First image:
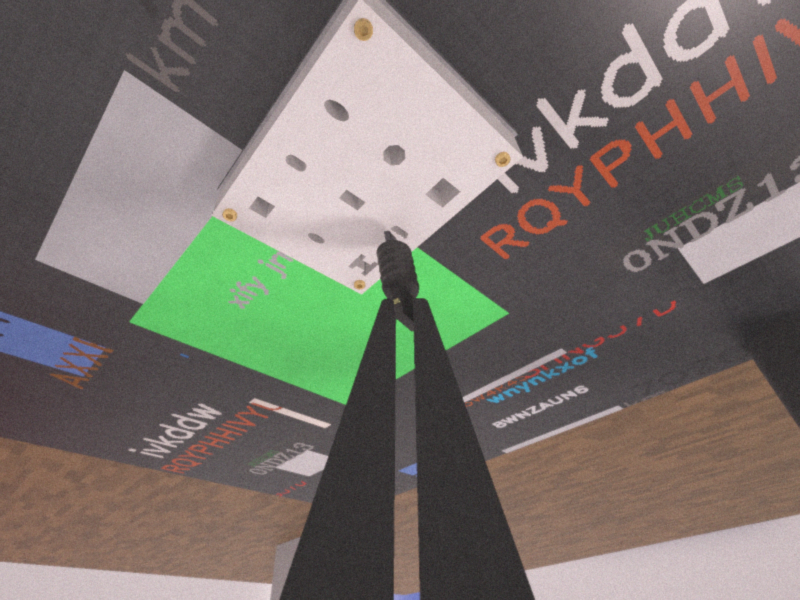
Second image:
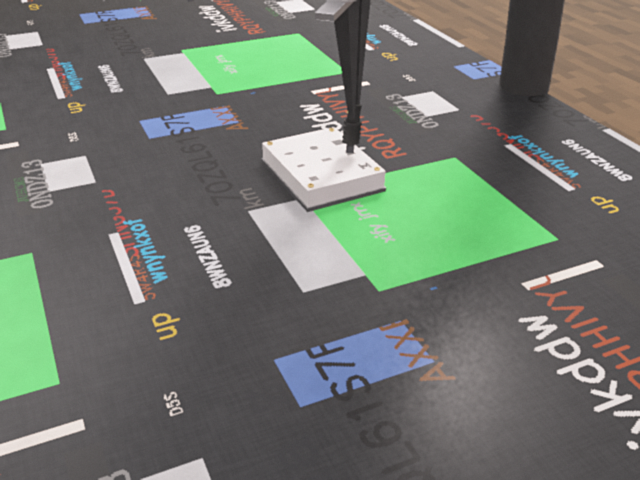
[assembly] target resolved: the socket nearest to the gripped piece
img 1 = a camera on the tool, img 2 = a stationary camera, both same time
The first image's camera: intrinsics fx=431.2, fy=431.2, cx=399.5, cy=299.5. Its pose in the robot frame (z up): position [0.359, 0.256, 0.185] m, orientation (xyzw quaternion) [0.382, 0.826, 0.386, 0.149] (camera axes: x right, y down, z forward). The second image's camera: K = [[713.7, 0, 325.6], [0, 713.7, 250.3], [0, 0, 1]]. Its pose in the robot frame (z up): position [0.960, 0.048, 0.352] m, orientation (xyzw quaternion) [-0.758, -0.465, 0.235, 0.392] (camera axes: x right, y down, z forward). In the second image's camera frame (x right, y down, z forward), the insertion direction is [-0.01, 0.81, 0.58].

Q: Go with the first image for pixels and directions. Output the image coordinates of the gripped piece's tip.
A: [390, 235]
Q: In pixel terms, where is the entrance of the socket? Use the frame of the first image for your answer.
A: [400, 231]
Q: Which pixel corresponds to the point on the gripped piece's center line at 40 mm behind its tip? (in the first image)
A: [405, 309]
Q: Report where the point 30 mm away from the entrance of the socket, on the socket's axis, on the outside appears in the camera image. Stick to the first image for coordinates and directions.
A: [403, 282]
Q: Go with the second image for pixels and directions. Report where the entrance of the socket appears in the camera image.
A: [351, 153]
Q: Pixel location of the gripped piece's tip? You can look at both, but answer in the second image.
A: [349, 153]
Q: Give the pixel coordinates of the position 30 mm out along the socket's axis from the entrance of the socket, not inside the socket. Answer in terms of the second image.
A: [352, 124]
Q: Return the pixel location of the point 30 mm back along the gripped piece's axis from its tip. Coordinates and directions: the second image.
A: [352, 122]
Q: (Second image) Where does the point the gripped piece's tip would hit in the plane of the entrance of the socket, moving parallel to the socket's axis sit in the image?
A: [349, 155]
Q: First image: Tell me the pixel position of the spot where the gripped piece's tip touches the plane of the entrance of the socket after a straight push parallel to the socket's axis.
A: [390, 231]
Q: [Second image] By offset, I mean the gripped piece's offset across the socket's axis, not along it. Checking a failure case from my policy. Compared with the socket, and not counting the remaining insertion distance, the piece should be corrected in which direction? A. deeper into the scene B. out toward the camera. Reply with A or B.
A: A
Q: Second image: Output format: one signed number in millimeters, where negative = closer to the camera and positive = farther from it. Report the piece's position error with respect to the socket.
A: -3.8
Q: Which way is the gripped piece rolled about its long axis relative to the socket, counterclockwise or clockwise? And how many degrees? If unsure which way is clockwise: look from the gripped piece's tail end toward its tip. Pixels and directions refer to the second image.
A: Clockwise, 17 degrees
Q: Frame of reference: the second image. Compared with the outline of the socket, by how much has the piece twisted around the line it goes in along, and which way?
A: Clockwise, 17°.
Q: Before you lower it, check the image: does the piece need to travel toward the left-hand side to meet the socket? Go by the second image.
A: No
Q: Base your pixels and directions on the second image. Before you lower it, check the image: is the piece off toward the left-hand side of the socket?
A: Yes
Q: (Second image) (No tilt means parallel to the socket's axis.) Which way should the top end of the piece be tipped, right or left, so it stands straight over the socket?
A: It should be tipped left.
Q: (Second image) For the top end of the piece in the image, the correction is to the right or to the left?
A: left
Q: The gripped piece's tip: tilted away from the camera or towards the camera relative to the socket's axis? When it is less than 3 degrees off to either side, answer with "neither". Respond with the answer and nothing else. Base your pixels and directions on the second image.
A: Towards
